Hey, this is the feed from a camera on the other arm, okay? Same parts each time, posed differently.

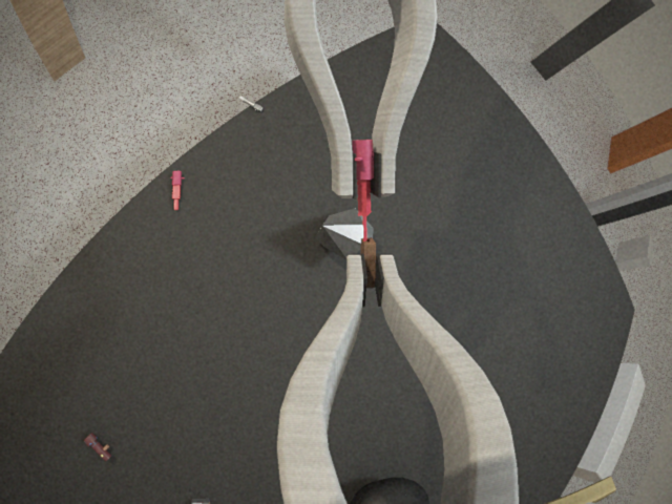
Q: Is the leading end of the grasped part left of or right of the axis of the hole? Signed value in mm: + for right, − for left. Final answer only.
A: -1.5

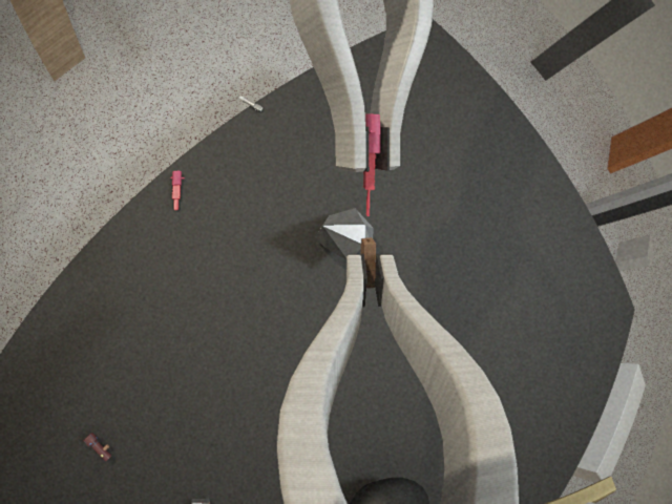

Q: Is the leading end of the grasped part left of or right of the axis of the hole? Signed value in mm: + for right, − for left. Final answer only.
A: -0.4

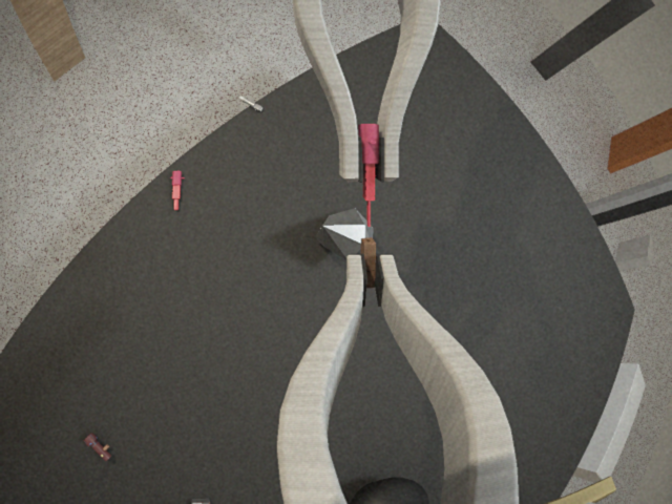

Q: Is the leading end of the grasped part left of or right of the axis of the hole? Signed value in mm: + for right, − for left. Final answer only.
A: 0.0

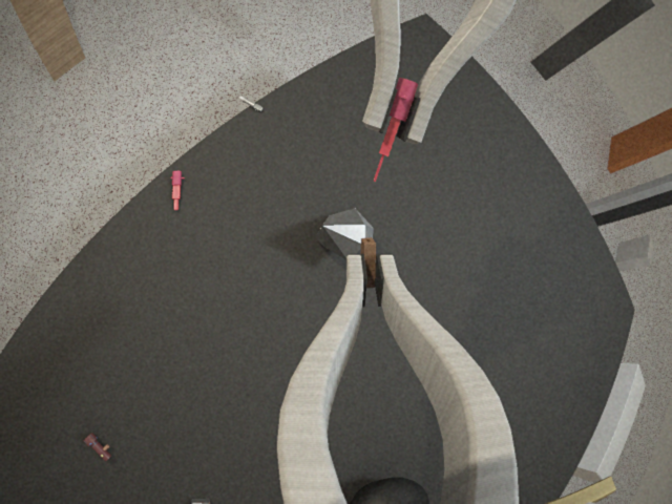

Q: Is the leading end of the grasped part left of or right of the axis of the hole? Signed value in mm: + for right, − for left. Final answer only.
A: 2.7

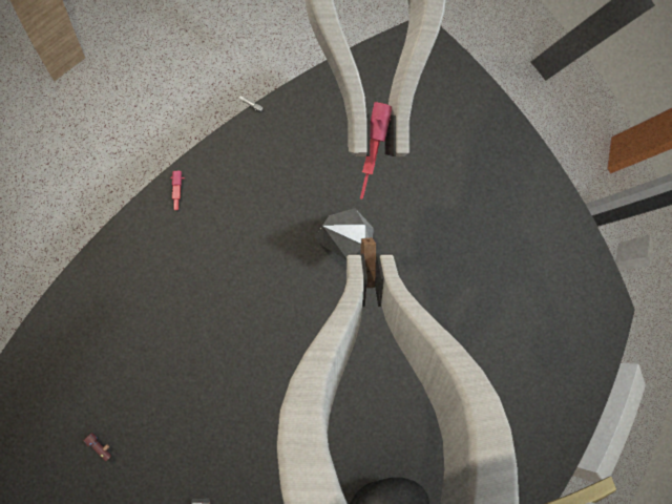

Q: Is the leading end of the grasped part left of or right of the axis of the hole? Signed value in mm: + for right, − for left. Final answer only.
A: -3.4

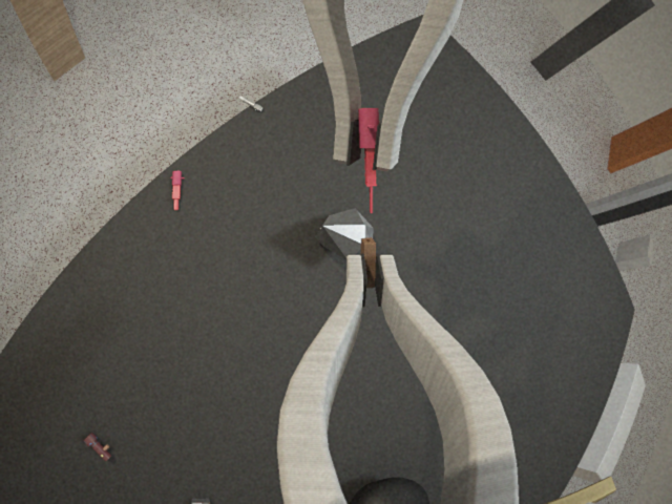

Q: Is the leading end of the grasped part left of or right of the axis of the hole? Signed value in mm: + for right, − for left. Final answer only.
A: 1.2

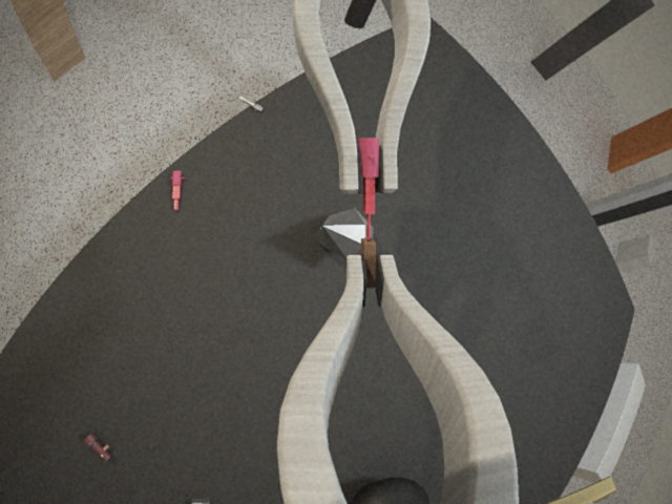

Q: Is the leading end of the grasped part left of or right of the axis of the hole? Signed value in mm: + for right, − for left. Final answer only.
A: 0.0

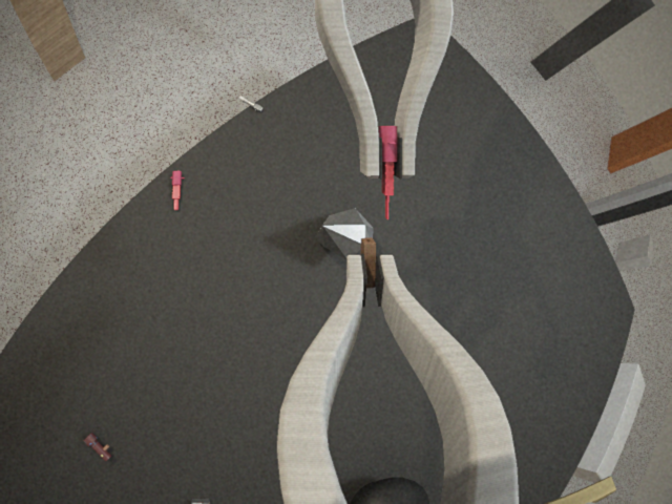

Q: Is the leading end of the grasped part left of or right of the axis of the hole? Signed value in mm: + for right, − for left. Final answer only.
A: 9.2
